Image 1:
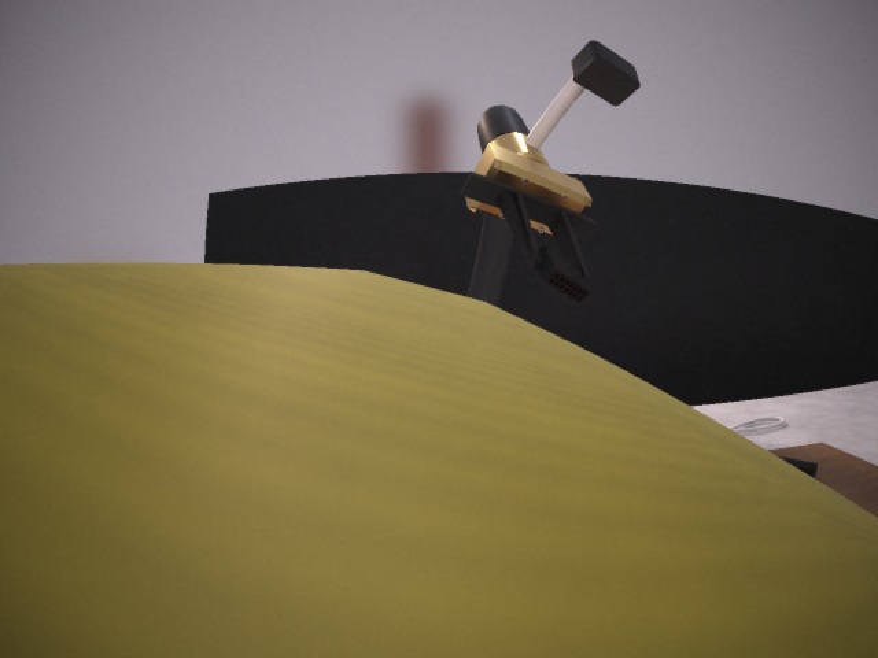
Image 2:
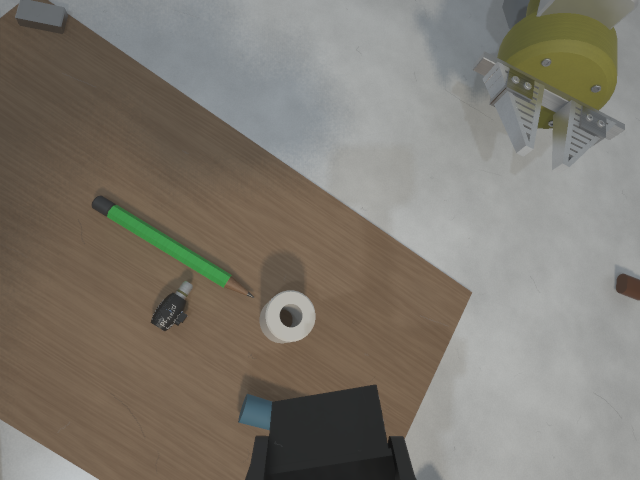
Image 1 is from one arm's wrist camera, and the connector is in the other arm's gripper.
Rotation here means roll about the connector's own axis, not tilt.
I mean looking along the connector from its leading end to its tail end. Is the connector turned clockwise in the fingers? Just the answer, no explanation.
yes
